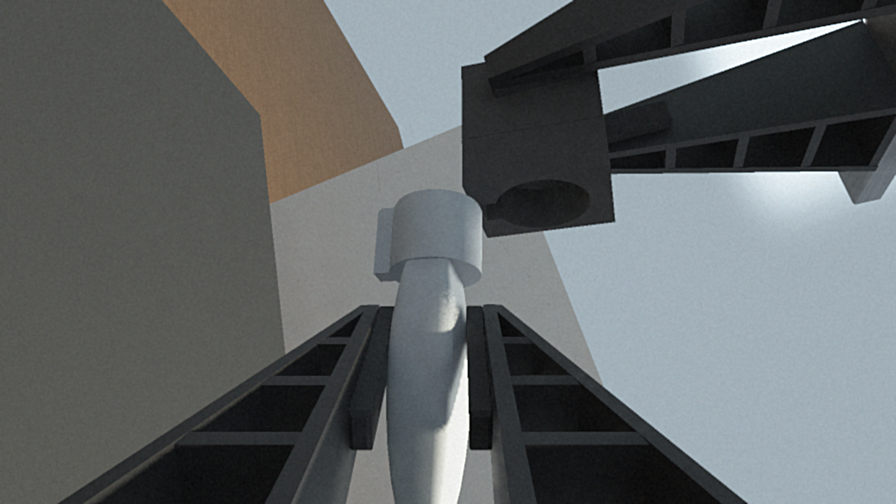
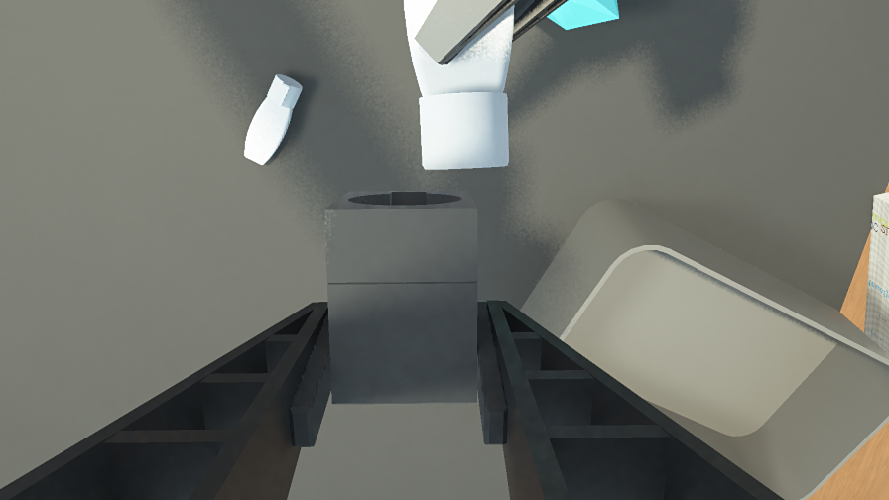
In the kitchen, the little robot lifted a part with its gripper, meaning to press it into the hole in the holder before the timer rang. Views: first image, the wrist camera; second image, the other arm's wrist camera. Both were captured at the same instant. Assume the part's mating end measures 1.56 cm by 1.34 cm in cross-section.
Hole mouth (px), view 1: [542, 205]
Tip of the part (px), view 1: [437, 209]
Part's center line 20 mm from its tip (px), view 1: [432, 337]
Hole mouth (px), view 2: [405, 199]
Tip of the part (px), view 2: [465, 167]
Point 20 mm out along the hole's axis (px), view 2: [403, 41]
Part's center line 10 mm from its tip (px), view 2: [463, 101]
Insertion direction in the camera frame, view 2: [0.01, 0.98, 0.18]
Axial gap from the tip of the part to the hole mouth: 3.3 mm
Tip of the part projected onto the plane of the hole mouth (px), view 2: [465, 188]
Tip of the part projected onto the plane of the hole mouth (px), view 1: [438, 190]
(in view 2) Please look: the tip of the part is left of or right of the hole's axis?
Right
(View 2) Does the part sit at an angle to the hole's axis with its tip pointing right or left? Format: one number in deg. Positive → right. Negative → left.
2
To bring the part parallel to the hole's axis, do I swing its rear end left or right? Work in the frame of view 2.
Right
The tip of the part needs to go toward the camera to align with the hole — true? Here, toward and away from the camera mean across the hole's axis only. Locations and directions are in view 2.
Yes
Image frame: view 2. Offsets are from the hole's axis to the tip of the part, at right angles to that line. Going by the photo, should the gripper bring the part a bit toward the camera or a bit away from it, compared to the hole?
A bit toward the camera, 14.9 mm.
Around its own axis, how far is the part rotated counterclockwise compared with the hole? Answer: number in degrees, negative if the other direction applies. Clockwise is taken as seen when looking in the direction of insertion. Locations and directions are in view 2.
-4
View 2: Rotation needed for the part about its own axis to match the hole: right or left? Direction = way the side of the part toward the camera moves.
Right
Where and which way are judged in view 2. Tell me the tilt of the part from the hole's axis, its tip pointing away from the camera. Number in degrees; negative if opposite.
-2
